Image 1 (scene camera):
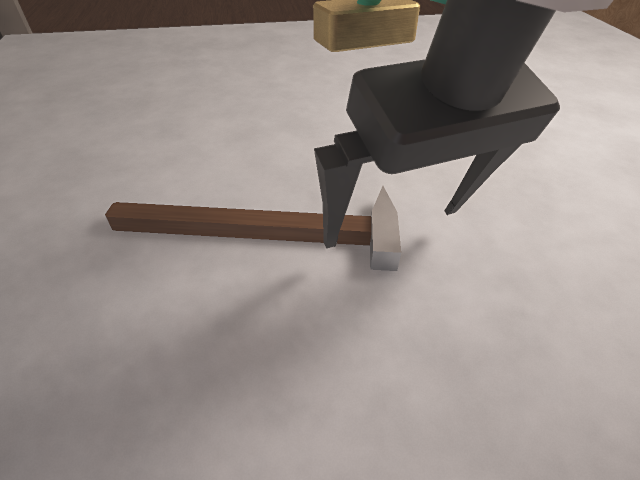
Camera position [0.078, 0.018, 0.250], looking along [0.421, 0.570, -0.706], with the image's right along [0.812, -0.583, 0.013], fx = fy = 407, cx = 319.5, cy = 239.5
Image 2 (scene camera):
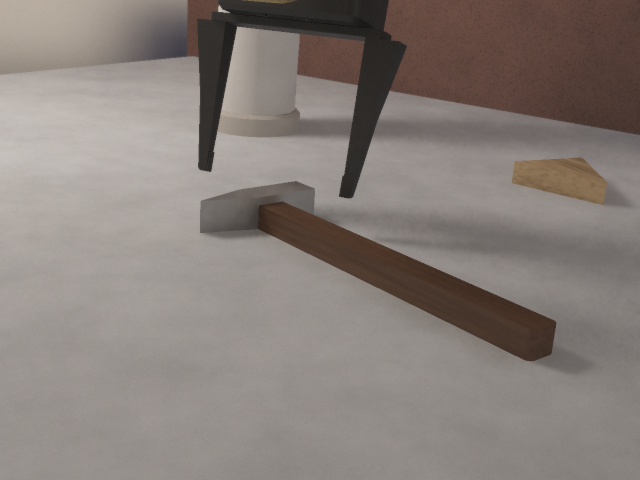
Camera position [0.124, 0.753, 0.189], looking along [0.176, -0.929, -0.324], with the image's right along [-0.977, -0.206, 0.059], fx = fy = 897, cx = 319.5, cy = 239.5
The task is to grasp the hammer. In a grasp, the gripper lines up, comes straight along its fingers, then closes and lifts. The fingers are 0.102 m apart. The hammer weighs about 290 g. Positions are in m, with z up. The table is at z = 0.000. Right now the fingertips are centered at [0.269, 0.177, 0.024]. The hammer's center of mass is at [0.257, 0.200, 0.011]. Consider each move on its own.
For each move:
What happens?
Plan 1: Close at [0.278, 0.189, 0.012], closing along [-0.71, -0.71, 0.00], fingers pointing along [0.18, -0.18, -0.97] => It slips out as the fingers close.
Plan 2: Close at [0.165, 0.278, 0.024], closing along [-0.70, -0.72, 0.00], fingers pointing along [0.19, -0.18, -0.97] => The fingers miss it, and close on air.
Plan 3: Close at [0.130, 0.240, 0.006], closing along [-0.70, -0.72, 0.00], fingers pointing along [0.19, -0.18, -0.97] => A finger hits the hammer on the way in.
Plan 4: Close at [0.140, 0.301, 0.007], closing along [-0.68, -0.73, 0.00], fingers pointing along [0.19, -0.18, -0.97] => It swings in the fingers, since they grip too far from its center of mass.
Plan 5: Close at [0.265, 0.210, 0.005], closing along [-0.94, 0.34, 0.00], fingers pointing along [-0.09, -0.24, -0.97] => A finger hits the hammer on the way in.
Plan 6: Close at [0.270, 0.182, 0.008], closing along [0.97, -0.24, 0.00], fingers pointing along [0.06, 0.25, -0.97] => It's held firmly, and lifts cleanly.
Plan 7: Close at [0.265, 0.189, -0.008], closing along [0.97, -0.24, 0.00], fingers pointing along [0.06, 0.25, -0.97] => A finger hits the table on the way in.
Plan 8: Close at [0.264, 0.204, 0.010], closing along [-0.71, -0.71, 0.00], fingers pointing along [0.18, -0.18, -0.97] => It's held firmly, and lifts cleanly.
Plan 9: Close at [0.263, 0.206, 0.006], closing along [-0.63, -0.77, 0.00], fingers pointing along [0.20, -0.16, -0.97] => It's held firmly, and lifts cleanly.
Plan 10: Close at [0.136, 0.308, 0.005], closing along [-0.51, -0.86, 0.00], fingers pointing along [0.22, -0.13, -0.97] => It swings in the fingers, since they grip too far from its center of mass.
